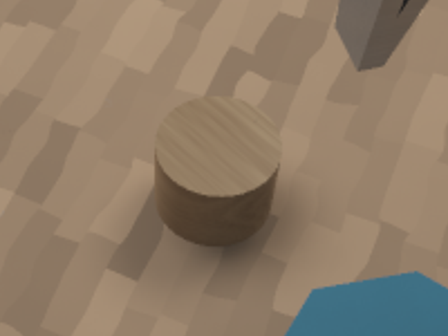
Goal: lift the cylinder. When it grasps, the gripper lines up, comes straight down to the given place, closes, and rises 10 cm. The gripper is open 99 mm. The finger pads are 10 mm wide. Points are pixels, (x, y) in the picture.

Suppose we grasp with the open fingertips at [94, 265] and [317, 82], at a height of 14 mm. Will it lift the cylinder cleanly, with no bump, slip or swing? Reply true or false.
true
